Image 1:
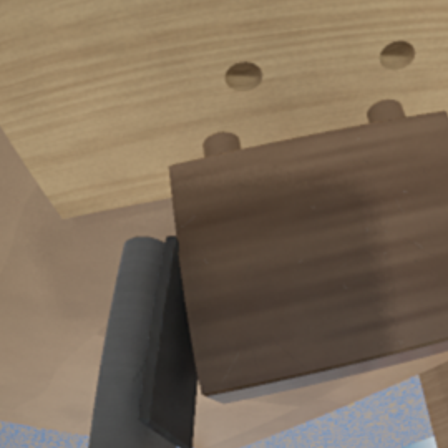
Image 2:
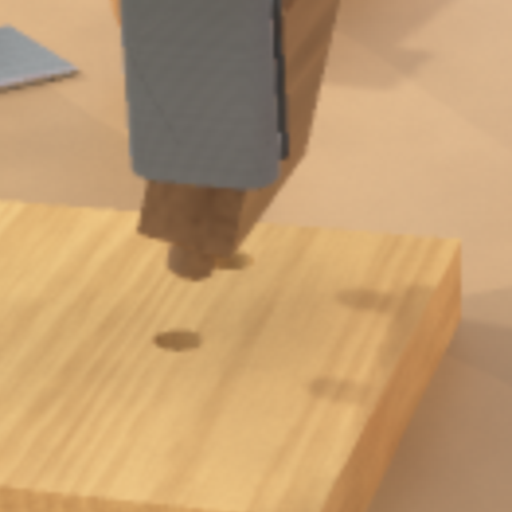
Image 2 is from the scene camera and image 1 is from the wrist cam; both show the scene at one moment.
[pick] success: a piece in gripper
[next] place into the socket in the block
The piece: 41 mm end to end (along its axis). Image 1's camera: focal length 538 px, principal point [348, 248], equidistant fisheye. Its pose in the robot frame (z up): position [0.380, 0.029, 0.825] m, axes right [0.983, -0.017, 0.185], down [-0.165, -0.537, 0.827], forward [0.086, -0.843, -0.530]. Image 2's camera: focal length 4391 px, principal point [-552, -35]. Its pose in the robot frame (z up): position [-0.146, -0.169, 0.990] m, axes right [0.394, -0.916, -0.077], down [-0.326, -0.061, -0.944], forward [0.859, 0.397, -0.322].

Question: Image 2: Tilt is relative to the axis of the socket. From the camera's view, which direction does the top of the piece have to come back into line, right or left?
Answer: Left
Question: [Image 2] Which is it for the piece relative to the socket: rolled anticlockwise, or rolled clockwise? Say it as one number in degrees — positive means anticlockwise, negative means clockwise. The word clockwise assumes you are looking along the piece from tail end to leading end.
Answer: 0.0
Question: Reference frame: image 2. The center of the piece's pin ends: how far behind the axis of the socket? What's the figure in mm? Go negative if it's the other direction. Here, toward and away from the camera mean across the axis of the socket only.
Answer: -5.5
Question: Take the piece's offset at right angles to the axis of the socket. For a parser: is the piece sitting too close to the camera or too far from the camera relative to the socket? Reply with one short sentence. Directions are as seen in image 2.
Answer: It is too close to the camera.
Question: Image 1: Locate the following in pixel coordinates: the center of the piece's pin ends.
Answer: [302, 123]
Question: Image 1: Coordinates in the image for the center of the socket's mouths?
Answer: [321, 64]
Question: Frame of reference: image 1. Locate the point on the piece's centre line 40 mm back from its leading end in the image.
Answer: [363, 361]
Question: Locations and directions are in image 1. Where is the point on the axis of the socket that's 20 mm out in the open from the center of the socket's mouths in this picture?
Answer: [341, 144]
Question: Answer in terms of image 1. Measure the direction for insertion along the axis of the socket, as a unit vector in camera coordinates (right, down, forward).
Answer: [-0.19, -0.83, 0.53]
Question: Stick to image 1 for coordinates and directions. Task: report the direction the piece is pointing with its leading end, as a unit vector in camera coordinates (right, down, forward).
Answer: [-0.24, -0.91, 0.34]
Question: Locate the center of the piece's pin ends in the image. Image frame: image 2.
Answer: [213, 237]
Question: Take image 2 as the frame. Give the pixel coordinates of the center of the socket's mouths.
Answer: [204, 299]
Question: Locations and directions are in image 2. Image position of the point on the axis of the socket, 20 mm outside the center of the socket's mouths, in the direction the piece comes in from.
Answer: [201, 161]
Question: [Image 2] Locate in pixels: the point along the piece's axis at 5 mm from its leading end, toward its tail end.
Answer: [221, 203]
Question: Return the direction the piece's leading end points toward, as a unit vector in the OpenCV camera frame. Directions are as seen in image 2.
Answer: [-0.14, 0.93, 0.35]
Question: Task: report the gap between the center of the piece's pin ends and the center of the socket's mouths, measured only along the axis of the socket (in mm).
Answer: 11.3 mm
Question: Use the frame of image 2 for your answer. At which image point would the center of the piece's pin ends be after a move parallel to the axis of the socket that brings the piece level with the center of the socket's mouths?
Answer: [215, 316]
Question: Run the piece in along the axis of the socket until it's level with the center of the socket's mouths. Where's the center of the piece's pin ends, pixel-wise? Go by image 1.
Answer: [294, 80]
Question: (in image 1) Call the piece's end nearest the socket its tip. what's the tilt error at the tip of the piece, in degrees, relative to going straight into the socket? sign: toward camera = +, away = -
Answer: +12.1°
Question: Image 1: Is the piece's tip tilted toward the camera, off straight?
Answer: Yes.
